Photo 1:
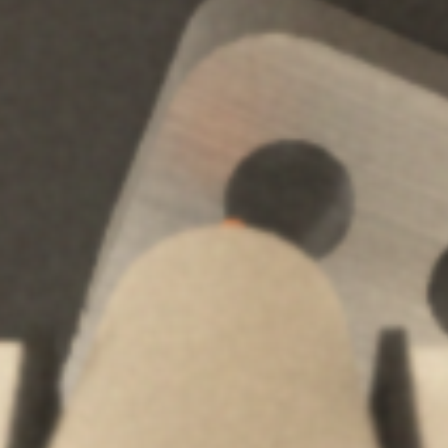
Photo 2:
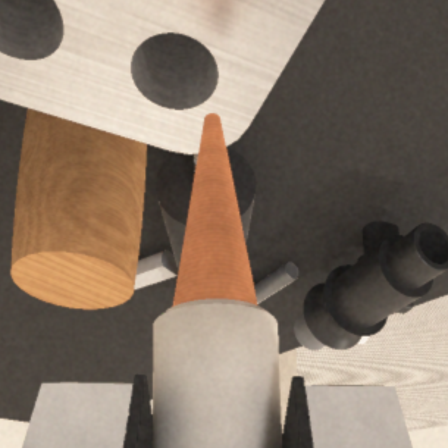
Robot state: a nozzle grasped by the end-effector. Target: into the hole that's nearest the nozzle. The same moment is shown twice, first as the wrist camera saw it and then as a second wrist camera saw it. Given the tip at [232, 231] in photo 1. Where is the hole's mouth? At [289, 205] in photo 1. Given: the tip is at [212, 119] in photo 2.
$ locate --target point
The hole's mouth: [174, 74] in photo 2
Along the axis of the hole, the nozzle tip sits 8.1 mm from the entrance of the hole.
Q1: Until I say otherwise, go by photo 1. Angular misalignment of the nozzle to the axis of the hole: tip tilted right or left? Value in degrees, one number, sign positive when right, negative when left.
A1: 1.0
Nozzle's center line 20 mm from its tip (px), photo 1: [227, 296]

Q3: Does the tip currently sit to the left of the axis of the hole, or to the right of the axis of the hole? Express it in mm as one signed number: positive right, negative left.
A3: -5.6
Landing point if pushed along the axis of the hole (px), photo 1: [231, 206]
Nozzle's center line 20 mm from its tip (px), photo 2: [214, 248]
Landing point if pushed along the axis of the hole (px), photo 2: [213, 73]
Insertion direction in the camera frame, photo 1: [-0.01, -0.41, 0.91]
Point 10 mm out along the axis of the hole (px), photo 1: [295, 236]

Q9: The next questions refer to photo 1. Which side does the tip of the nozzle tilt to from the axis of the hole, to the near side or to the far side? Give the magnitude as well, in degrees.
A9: 3.7° to the far side

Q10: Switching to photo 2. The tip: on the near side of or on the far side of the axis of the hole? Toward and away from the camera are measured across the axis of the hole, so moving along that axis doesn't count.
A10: Near side

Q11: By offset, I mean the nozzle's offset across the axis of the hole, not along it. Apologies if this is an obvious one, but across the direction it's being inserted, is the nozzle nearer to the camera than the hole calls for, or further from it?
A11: nearer
